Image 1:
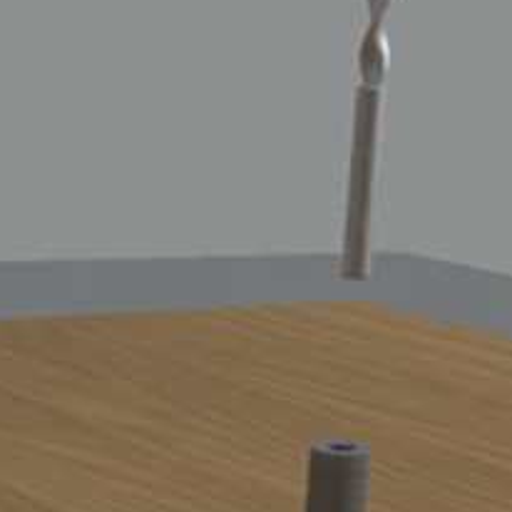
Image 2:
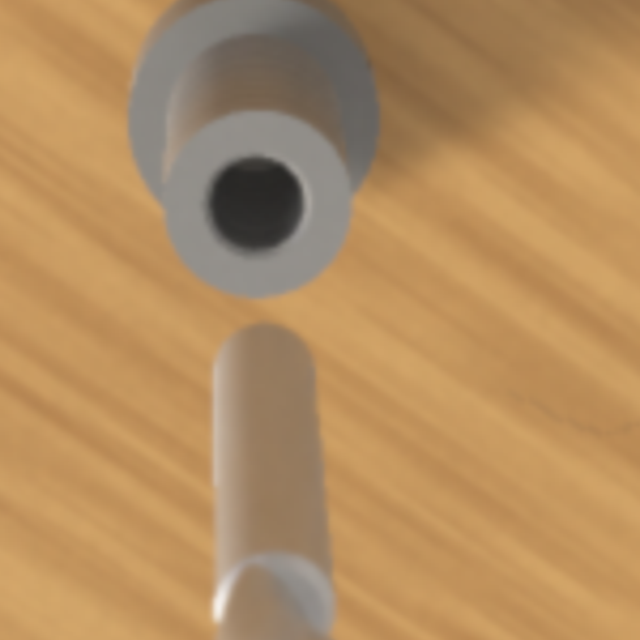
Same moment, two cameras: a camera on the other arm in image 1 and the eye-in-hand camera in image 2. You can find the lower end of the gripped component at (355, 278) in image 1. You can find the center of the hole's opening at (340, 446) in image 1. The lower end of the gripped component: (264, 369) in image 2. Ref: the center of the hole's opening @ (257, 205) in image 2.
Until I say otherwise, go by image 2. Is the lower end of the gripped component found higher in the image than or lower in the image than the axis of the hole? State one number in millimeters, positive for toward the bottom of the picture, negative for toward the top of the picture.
+0.2
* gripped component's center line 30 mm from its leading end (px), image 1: (373, 66)
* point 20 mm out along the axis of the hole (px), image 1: (352, 311)
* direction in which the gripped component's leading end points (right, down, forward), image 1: [-0.09, 0.98, 0.16]
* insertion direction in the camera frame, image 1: [-0.10, 0.98, 0.16]
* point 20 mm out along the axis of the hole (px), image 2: (262, 330)
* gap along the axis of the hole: 24.9 mm
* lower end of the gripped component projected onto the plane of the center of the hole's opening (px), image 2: (257, 208)
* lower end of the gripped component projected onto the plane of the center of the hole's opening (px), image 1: (341, 446)
